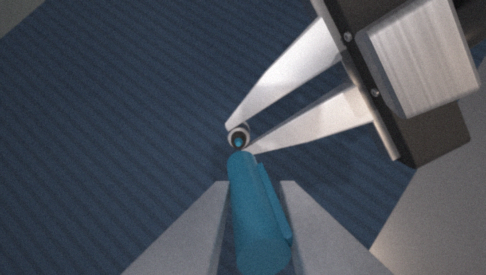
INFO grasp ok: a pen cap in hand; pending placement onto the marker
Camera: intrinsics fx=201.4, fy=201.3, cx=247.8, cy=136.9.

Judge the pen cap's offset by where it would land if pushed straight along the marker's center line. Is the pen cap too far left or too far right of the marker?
right
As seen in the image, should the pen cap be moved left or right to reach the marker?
Left
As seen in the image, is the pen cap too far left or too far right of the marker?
Too far right
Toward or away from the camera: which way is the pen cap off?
Away from the camera
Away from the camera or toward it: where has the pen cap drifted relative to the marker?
Away from it
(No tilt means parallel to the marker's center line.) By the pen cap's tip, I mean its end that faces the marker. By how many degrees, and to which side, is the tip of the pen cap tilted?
8° to the left
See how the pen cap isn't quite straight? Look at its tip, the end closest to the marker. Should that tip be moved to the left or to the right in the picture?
Right
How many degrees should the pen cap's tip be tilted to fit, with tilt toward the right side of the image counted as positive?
8°
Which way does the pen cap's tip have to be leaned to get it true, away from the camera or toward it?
Away
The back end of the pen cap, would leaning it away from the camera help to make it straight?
No
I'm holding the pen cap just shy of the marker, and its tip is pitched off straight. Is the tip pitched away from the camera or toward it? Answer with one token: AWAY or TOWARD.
TOWARD
